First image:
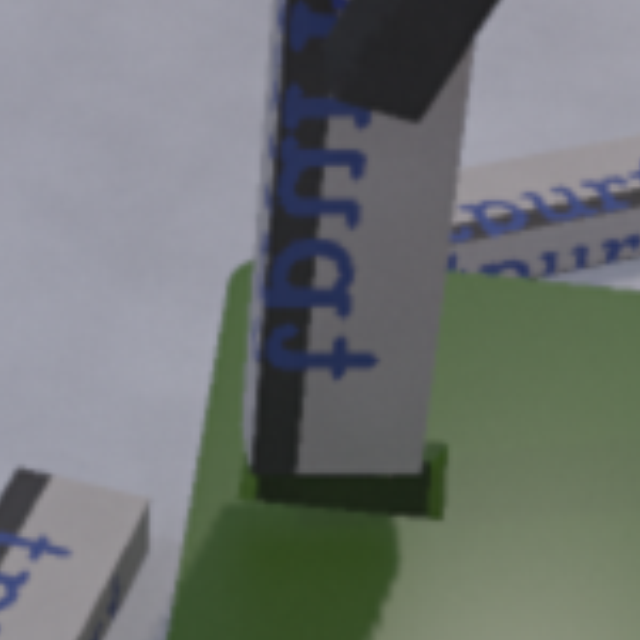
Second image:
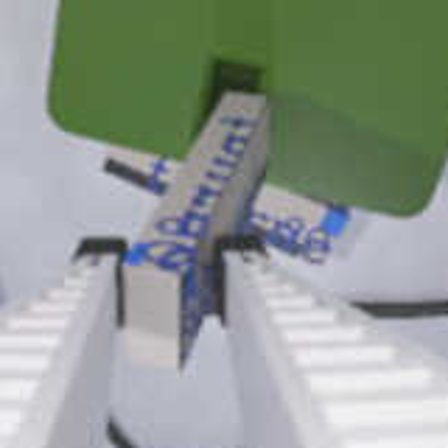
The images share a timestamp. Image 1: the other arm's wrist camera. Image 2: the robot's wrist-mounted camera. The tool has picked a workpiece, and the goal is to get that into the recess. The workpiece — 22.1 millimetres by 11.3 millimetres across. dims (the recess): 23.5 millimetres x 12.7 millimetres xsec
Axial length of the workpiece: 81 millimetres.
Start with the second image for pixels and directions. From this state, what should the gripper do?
Tilt the workpiece's back end 5 deg right, pivoting on its tip. Turn it 11 deg clockwise, as seen from its back end. Move the workpiece 6.5 mm left and 1.9 mm to the near side. Then slide it straight in.
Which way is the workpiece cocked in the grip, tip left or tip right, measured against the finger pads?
Right
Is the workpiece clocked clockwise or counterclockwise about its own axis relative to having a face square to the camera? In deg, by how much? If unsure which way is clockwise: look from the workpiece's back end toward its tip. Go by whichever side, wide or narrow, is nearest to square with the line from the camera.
22 deg counterclockwise
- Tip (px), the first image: (329, 453)
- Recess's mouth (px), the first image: (344, 470)
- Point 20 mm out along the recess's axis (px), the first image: (357, 350)
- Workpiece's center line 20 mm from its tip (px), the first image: (343, 320)
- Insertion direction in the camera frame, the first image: [-0.05, 0.71, 0.70]
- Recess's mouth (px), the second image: (229, 107)
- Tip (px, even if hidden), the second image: (247, 133)
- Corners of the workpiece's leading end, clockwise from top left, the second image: (229, 93), (268, 98), (264, 171), (227, 166)
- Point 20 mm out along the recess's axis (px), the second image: (218, 141)
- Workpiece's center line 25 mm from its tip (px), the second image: (224, 178)
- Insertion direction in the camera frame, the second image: [0.21, -0.48, 0.85]
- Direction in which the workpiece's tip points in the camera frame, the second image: [0.30, -0.46, 0.84]
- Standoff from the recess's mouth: 7.8 mm
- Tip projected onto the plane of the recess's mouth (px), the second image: (250, 120)
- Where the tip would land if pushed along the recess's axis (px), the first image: (325, 499)
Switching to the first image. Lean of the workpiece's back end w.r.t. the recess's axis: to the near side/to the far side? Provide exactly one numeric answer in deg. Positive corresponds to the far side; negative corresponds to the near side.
5
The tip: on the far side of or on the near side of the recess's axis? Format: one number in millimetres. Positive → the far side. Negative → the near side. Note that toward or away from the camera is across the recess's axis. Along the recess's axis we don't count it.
-6.4
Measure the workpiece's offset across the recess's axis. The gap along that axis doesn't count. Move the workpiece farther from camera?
Yes
